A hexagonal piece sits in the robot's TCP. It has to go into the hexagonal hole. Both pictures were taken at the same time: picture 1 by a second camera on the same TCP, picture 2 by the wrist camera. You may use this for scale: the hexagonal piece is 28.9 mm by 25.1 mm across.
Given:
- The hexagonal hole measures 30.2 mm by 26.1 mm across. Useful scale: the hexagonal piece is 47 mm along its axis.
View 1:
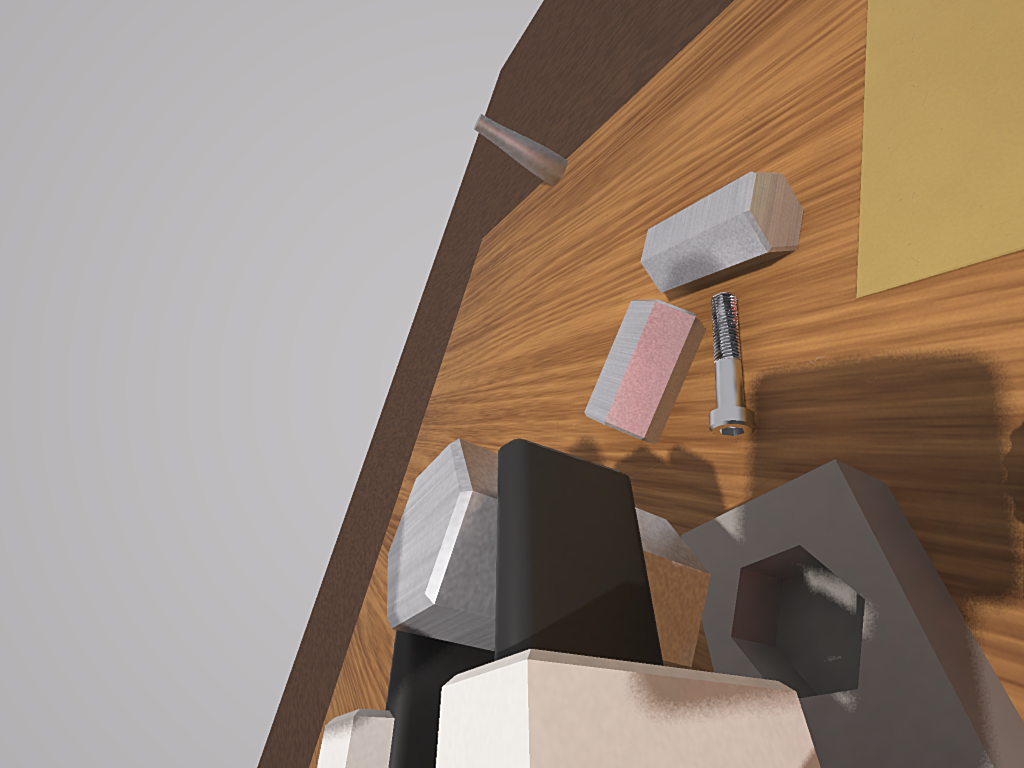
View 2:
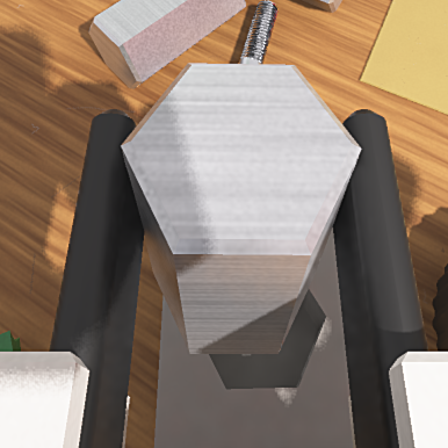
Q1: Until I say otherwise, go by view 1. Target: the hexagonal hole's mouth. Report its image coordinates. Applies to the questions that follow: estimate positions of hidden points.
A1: [791, 620]
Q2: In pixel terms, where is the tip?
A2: [652, 598]
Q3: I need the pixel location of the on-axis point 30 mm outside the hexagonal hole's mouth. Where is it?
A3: [684, 593]
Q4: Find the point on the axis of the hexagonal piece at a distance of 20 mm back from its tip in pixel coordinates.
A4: [565, 571]
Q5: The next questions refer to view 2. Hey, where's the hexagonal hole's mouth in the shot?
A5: [259, 318]
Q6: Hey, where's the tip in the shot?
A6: [234, 275]
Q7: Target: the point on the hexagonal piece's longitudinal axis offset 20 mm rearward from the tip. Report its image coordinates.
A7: [236, 231]
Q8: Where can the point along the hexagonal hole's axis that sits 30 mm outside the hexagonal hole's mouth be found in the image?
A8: [265, 280]
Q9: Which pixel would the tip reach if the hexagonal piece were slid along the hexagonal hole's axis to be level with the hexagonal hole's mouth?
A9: [234, 316]
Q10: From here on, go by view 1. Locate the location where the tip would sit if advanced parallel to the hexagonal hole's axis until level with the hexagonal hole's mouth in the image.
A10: [766, 624]
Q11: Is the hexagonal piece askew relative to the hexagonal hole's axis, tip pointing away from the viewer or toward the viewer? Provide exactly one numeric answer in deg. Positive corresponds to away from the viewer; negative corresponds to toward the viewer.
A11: -0.1
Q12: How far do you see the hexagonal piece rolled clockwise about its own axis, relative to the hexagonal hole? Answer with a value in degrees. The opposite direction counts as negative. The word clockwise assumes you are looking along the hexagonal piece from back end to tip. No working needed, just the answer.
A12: 1.3
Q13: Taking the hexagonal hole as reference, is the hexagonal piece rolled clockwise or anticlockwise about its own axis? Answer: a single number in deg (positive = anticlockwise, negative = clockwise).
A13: -1.3
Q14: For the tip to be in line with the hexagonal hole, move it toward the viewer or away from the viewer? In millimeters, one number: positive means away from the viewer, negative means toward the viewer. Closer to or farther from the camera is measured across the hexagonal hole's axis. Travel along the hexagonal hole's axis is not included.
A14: -5.3
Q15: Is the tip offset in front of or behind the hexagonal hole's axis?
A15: behind
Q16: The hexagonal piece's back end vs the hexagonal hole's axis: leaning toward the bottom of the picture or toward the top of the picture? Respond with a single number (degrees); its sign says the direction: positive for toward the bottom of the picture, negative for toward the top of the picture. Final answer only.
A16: -2.8
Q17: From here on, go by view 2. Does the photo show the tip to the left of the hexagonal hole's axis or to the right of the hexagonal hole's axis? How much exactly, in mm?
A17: 5.7 mm left
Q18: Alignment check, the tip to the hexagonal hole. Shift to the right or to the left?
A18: right
